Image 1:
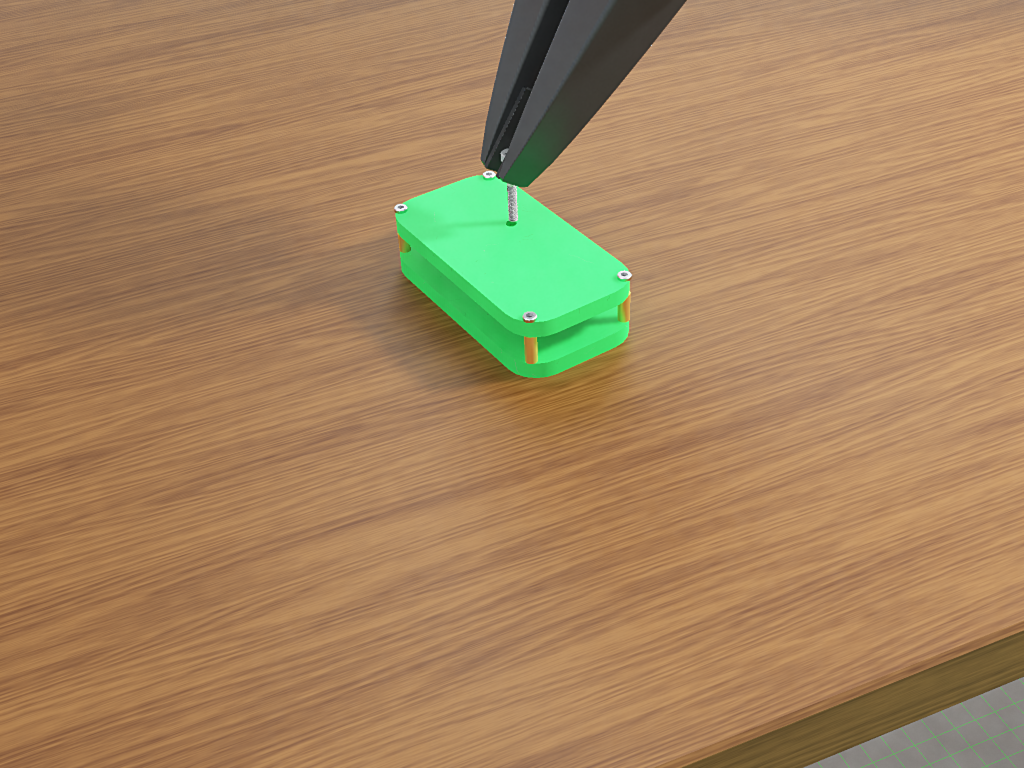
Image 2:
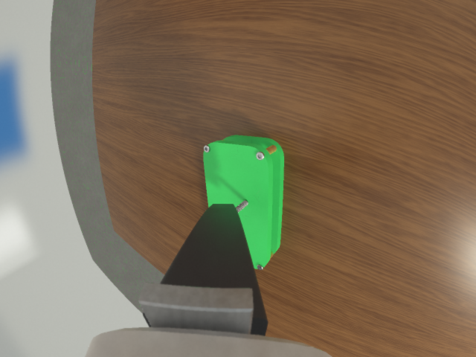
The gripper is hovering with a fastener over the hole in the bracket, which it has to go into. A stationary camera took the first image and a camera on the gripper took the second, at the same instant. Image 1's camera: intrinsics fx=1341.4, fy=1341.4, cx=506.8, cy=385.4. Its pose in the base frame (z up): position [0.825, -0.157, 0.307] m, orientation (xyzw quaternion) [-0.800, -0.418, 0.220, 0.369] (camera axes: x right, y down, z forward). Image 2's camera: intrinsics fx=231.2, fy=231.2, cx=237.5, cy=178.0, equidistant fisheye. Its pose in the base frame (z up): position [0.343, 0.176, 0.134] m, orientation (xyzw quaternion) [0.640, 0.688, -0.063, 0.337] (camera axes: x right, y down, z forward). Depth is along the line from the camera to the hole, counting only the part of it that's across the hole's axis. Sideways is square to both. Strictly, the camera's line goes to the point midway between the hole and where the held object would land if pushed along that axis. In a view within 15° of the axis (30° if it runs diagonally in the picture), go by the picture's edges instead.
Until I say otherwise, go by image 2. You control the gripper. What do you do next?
Shift the fastener 1 mm up in the image and 1 mm away from the camera. Then guide it straight in.
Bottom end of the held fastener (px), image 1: (513, 219)
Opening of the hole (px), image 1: (511, 223)
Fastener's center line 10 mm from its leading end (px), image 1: (512, 198)
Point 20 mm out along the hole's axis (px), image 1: (509, 181)
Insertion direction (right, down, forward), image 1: [0.04, 0.77, 0.63]
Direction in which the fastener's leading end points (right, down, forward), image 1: [0.04, 0.77, 0.63]
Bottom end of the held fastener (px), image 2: (245, 202)
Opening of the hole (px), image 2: (245, 201)
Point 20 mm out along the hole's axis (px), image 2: (229, 214)
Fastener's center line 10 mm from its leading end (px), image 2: (238, 208)
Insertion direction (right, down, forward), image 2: [0.54, -0.34, 0.77]
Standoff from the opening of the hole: 1 mm
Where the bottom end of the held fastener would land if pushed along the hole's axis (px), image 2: (246, 201)
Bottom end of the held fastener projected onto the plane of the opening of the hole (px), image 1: (513, 222)

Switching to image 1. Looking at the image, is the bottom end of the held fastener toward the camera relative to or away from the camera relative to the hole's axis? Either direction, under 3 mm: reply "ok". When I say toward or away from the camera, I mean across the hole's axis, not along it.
ok

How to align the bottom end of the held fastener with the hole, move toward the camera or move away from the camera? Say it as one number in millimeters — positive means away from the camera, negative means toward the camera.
-1
